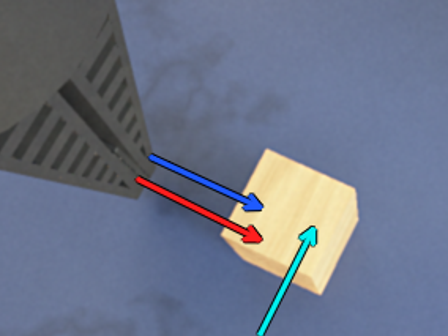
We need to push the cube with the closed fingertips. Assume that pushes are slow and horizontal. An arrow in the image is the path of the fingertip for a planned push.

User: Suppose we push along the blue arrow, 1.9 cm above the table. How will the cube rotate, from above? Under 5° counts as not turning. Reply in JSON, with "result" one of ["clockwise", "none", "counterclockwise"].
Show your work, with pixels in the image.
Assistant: The push goes from (151, 157) to (259, 207).
In the image, it goes mostly right.
The center of mass is at (295, 226). Projected to the push's height, it's at (293, 221).
The push's line passes through the center of mass.
Pushing right, through the center of mass, slides it with almost no turn.
Answer: {"result": "none"}
